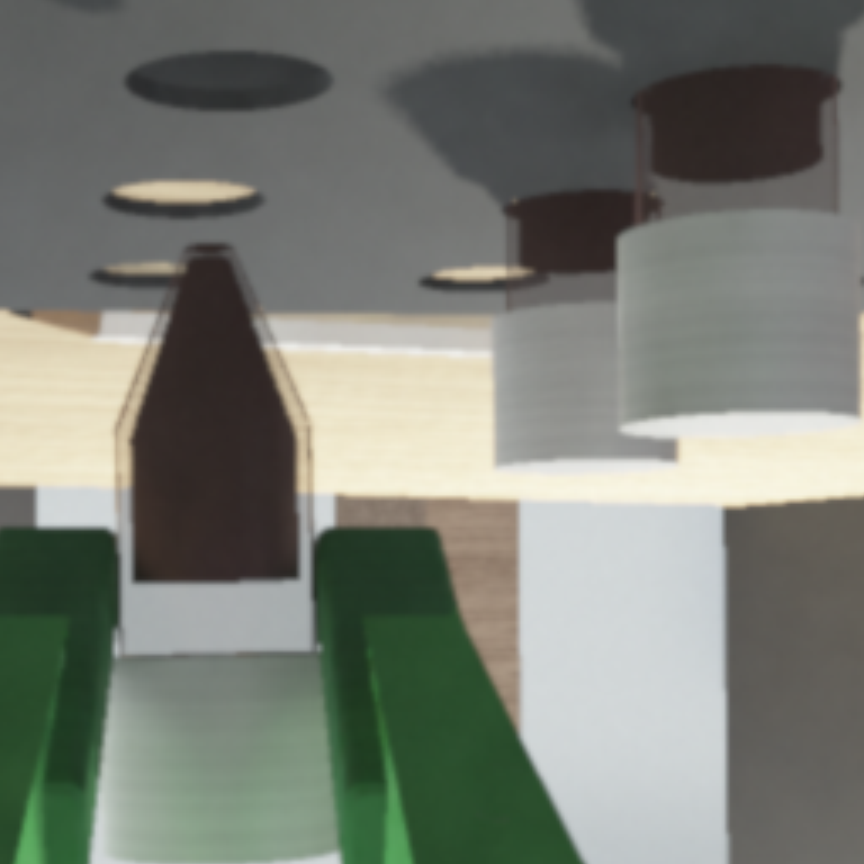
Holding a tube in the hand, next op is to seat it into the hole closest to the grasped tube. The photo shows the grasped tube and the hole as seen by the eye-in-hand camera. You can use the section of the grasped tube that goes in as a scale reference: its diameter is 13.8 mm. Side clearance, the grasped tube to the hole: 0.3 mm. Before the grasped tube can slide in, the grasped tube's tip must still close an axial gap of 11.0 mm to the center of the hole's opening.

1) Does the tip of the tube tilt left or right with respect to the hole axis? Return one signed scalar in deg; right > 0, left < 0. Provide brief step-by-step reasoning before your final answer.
Tip at [208, 247]
30 mm back along its center line: [218, 680]
If it were straight, that would be at [211, 680]
The difference has a component of 7.0 px right
At about 14.47 px/mm, that's 7.0 / 14.47 = 0.5 mm
Its rear end leans asin(0.5 / 30) = 1° that way, so its tip points left
=> -1
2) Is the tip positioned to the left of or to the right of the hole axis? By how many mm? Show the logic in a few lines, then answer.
Tip at [208, 247], hole at [228, 82]
Gap along the axis ≈ 11.0 mm
Pushed straight in, it lands at [207, 90]
Its miss has a component of 20.9 px left
Scale that way ≈ 14.49 px/mm
Offset = 20.9 / 14.49 = 1.4 mm
=> Left, 1.4 mm
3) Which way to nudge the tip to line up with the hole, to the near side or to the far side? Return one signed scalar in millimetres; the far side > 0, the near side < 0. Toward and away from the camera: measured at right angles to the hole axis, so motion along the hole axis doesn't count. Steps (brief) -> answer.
Tip at [208, 247], hole at [228, 82]
Gap along the axis ≈ 11.0 mm
Pushed straight in, it lands at [207, 90]
Its miss has a component of 7.0 px to the far side
Scale that way ≈ 4.17 px/mm
Offset = 7.0 / 4.17 = 1.7 mm
=> -1.7
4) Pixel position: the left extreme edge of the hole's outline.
[123, 83]
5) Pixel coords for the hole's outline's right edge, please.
[333, 82]
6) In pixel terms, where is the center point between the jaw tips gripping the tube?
[217, 571]
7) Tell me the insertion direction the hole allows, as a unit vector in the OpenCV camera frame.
[-0.01, -1.00, 0.02]
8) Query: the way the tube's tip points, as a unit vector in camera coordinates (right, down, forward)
[-0.02, -1.00, 0.02]
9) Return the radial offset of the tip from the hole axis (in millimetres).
2.2 mm
